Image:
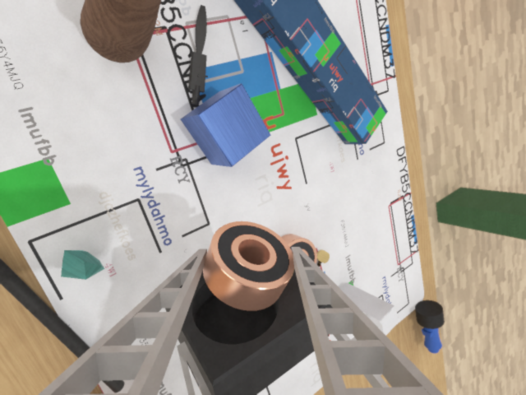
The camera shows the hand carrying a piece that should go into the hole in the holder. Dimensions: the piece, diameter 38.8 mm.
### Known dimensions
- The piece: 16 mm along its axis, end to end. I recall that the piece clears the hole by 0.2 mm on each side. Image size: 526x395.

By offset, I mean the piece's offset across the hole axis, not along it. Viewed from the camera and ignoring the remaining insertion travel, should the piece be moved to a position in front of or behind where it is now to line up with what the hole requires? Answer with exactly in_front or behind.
in_front
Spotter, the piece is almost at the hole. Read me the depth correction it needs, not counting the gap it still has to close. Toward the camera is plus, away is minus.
+10.4 mm
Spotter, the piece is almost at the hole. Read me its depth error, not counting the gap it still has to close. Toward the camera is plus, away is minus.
-10.4 mm
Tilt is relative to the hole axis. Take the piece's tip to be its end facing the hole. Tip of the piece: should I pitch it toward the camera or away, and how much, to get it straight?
Toward, 3°
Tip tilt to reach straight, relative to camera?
3° toward the camera.
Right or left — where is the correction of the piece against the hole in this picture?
Left
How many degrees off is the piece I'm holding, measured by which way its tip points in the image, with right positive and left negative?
-20°
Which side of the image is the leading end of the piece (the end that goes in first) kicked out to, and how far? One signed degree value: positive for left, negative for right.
20°
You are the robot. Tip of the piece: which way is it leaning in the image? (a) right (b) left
b
